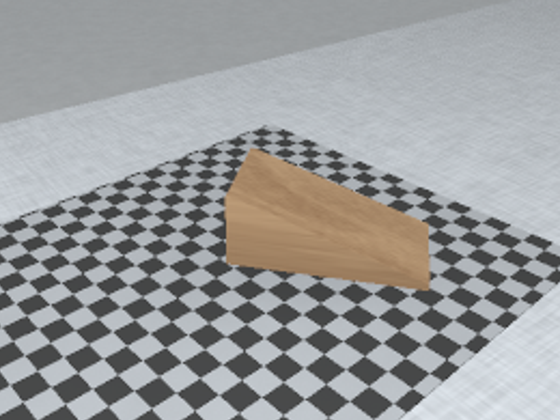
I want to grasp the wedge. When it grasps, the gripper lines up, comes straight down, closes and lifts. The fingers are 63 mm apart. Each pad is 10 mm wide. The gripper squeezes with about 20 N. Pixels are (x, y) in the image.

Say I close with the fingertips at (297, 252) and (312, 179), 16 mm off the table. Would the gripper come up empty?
No
